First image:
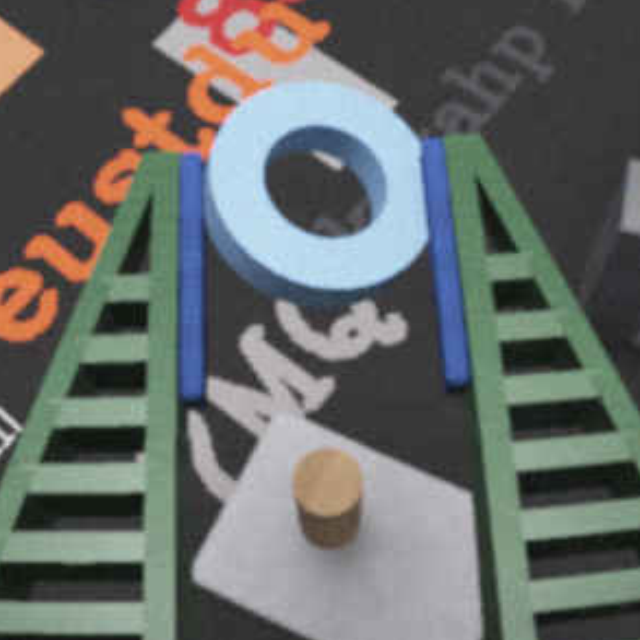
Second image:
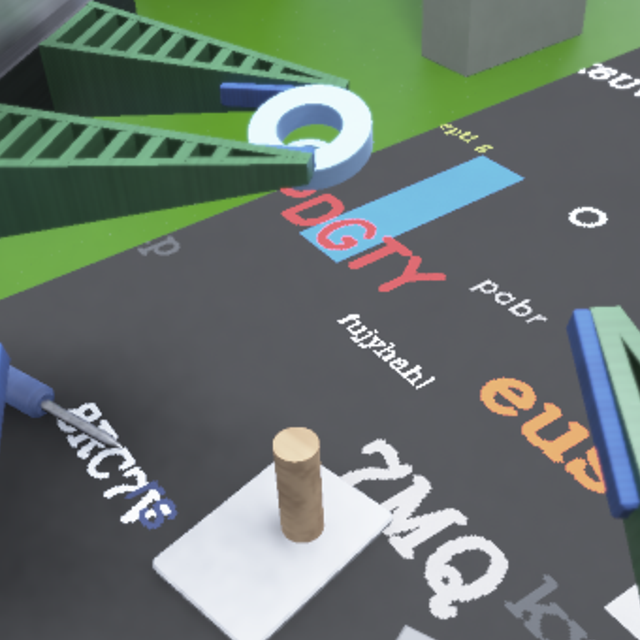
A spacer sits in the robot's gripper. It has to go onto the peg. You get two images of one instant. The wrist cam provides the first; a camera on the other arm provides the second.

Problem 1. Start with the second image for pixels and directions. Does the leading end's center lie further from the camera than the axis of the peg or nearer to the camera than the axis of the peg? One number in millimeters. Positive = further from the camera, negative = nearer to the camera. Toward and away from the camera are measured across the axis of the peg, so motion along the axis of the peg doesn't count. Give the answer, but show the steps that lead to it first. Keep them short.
The second image: leading end at x=312, y=147, peg at x=295, y=443
The first image: leading end at x=312, y=205, peg at x=327, y=481
Let g be the gap along the axis, d the offset away from the second image's camera, and s the offset to the right in the second image
s ≈ 8.5 mm
In the second image it looks 58.7 mm out along the axis: 0.68 g + 0.73 d - 0.02 s = 58.7
In the first image it looks 0.3 mm across the axis (right is positive): -0.96 d - 0.28 s = 0.3
Solving: g = 89.6 mm, d = -2.8 mm
Answer: -2.8
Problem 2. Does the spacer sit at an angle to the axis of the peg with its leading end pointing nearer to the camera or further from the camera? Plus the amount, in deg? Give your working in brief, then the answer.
Leading end at x=312, y=147
10 mm back along its center line: x=306, y=109
If it were straight, that would be at x=310, y=101
The difference has a component of 5.9 px nearer to the camera
At about 2.31 px/mm, that's 5.9 / 2.31 = 2.6 mm
Its upper end leans asin(2.6 / 10) = 15° that way, so its leading end points further from the camera
Answer: 15 degrees further
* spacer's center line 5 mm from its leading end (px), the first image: x=324, y=183
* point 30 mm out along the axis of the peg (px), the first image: x=324, y=435
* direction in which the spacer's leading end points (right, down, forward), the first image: [-0.24, 0.52, 0.82]
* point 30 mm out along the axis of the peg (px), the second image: x=288, y=359
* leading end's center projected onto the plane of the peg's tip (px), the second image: x=328, y=449
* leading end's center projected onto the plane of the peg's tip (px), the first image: x=326, y=433
